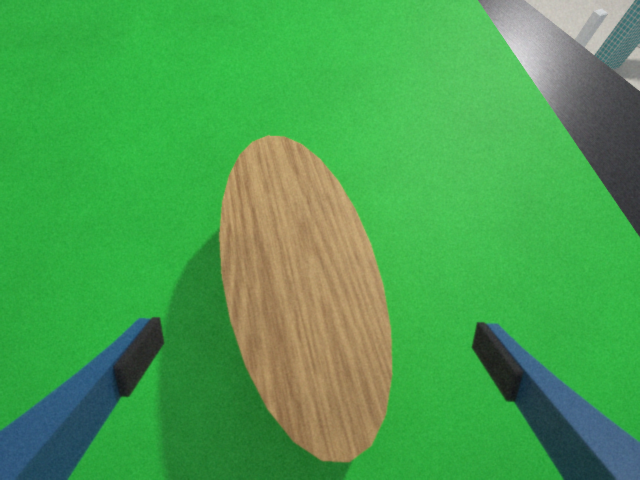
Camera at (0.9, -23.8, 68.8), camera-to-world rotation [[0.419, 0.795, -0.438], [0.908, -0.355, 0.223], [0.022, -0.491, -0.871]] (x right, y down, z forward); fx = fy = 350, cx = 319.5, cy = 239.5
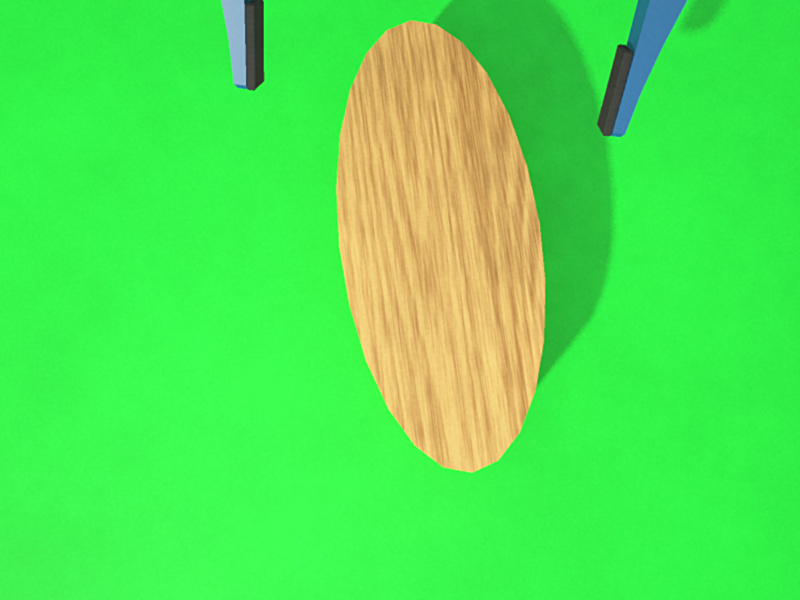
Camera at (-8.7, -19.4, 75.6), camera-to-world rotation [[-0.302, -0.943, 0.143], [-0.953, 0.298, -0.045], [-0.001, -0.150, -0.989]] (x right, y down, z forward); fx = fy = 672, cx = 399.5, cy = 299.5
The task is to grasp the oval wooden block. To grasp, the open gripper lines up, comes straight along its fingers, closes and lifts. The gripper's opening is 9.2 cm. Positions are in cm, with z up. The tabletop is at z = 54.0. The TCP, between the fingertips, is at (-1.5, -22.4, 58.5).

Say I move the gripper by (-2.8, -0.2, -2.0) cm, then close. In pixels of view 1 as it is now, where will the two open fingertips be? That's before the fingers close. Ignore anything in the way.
(159, 279) and (401, 283)

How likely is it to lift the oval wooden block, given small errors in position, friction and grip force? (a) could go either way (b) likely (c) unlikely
b

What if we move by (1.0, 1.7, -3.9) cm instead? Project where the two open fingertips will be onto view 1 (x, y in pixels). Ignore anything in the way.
(250, 362) and (484, 365)

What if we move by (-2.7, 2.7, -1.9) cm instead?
(235, 252) and (468, 256)
